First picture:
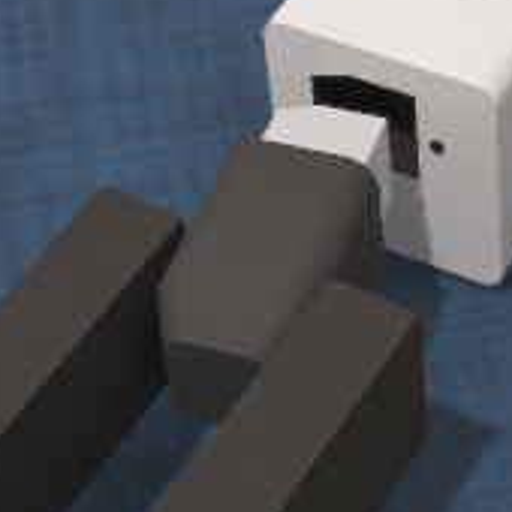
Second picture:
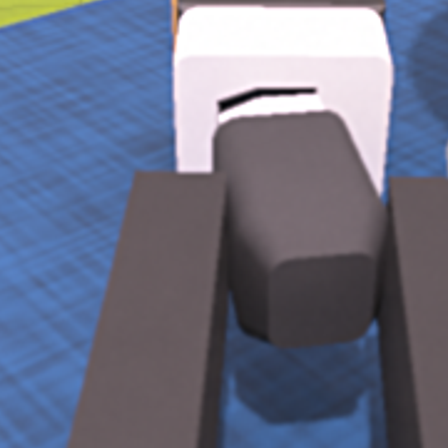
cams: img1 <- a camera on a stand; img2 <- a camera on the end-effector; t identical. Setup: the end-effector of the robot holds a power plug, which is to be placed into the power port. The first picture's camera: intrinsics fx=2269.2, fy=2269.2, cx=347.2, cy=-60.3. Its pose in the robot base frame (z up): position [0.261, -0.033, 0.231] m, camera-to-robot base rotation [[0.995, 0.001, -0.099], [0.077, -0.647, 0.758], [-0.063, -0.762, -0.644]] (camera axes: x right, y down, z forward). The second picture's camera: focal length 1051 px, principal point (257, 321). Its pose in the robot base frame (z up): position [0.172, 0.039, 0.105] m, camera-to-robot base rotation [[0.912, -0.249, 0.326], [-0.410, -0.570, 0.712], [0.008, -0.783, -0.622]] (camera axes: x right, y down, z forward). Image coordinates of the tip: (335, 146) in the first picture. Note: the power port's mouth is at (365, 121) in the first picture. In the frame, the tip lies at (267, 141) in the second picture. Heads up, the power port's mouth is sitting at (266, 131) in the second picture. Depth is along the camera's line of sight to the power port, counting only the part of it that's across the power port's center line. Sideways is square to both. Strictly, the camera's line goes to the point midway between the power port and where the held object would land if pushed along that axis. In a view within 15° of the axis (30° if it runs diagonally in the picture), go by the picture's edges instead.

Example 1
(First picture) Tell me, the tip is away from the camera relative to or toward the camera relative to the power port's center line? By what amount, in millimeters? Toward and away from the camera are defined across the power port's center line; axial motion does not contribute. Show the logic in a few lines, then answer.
The first picture: tip at (335, 146), power port at (365, 121)
The second picture: tip at (267, 141), power port at (266, 131)
Let g be the gap along the axis, d the offset away from the first picture's camera, and s the offset to the right in the first picture
s ≈ -1.1 mm
In the first picture it looks 4.7 mm out along the axis: 0.79 g + 0.61 d = 4.7
In the second picture it looks 0.1 mm across the axis (right is positive): -0.5 d + 0.87 s = 0.1
Solving: g = 7.6 mm, d = -2.1 mm
So: toward, 2.1 mm
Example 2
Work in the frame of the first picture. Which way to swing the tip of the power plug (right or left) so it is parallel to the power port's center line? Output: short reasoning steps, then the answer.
Tip at (335, 146)
30 mm back along its center line: (249, 327)
If it were straight, that would be at (212, 314)
The difference has a component of 37.7 px right
At about 8.62 px/mm, that's 37.7 / 8.62 = 4.4 mm
Its tail end leans asin(4.4 / 30) = 8° that way, so its tip points left
So: right
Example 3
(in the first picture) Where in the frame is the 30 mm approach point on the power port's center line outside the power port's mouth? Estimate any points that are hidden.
(247, 283)
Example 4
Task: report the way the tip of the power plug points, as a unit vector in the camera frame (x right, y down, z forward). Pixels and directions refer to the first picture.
[0.33, -0.64, 0.70]
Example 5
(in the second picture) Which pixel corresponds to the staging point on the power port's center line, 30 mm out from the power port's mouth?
(268, 239)
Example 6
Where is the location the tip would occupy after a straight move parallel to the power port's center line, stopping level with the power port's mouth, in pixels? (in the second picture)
(266, 117)
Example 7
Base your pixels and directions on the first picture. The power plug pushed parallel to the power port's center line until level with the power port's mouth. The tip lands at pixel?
(364, 108)
